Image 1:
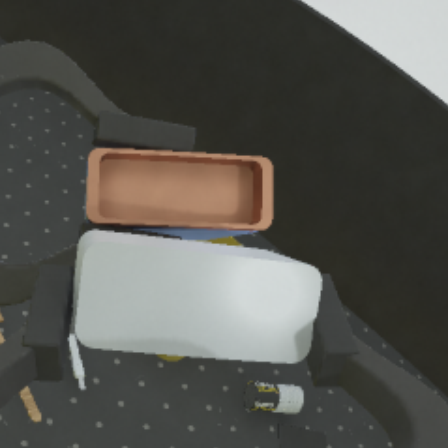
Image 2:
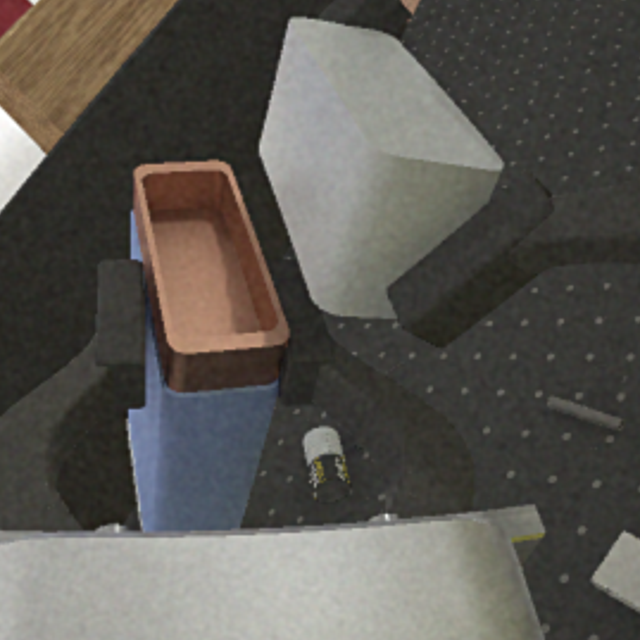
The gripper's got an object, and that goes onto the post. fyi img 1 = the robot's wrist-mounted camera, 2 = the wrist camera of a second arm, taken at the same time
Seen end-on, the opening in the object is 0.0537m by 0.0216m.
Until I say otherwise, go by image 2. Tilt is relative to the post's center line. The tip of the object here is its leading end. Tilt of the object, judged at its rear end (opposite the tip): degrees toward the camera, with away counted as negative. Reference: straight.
-6°
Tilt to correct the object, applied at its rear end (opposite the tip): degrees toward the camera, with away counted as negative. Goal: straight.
6°
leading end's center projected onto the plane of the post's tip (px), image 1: [175, 282]
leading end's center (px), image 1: [177, 282]
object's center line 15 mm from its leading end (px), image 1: [189, 293]
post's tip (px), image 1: [182, 188]
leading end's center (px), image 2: [339, 220]
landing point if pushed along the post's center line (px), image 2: [335, 238]
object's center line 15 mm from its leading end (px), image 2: [361, 153]
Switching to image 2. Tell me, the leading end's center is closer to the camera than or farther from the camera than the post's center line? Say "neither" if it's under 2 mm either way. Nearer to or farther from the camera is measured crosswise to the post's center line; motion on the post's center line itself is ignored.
farther
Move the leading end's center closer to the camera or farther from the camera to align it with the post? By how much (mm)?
8.4 mm closer
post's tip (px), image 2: [203, 243]
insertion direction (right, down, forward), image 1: [-0.01, 0.00, 1.00]
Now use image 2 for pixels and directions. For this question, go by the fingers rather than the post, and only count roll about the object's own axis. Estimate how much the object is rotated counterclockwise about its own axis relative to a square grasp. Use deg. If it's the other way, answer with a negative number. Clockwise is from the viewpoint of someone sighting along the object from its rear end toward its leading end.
-5
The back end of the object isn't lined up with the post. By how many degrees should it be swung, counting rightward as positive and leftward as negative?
-5°
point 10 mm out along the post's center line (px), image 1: [187, 184]
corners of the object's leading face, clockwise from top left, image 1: [79, 227], [278, 251], [265, 333], [70, 315]
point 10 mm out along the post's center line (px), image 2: [207, 201]
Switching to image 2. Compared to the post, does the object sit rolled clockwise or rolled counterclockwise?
clockwise
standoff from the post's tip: 4.4 mm
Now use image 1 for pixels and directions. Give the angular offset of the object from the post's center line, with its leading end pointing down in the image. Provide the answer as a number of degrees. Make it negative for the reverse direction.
-7
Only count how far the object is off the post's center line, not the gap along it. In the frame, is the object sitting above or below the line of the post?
Below
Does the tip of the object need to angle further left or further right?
Further right
